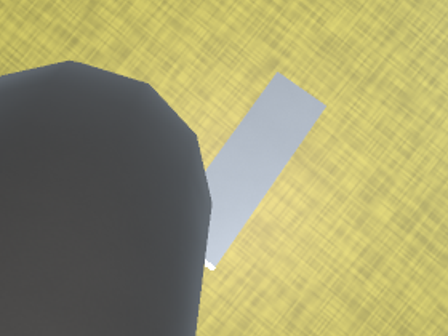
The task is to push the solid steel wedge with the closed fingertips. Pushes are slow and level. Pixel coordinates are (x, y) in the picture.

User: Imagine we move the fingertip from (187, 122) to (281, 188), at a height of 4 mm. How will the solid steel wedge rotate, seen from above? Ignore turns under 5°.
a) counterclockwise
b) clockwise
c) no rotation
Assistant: b
